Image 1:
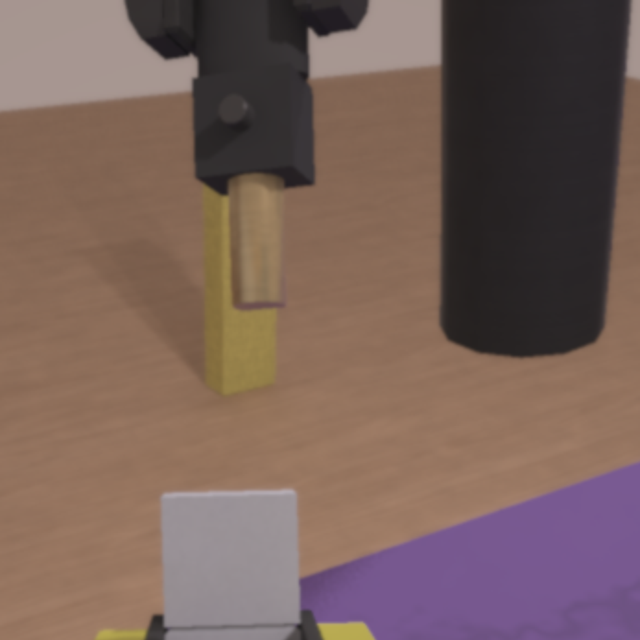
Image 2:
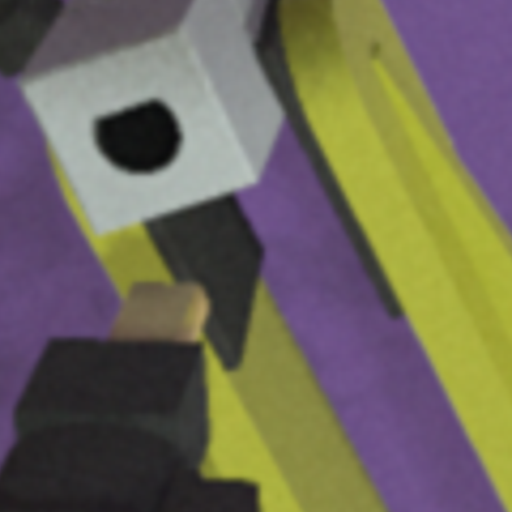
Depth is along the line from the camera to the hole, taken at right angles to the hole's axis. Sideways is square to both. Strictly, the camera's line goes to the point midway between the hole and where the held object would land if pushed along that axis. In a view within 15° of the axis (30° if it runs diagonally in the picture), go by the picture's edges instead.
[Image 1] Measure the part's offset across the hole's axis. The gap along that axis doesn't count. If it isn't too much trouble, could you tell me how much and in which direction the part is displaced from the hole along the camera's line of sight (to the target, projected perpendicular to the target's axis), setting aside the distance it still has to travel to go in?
6.4 mm toward the camera
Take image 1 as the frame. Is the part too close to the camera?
Yes.
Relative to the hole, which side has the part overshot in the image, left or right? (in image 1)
Right
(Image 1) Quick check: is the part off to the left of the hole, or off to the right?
It's off to the right.
